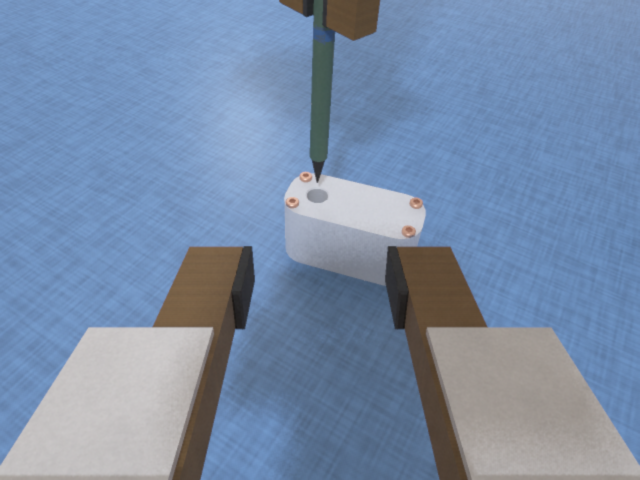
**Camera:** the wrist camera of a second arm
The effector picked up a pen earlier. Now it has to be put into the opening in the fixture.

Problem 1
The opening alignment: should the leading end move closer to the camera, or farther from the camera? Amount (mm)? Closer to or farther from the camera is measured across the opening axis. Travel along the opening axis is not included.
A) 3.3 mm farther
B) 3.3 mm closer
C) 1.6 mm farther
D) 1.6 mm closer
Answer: D
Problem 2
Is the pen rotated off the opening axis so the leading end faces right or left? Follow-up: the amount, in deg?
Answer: 0°
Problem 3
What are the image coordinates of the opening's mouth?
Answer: (317, 194)
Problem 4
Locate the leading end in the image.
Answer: (317, 182)
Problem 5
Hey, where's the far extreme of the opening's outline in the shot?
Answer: (317, 187)
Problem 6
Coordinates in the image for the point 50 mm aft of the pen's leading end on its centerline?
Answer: (321, 84)
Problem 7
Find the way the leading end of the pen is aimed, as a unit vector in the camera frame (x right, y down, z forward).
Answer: [-0.04, 0.68, 0.74]
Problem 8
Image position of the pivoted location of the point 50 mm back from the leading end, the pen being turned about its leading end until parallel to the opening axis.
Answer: (321, 85)
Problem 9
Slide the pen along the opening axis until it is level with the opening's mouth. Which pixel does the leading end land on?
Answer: (316, 192)
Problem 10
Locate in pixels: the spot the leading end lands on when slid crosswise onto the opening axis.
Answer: (317, 185)
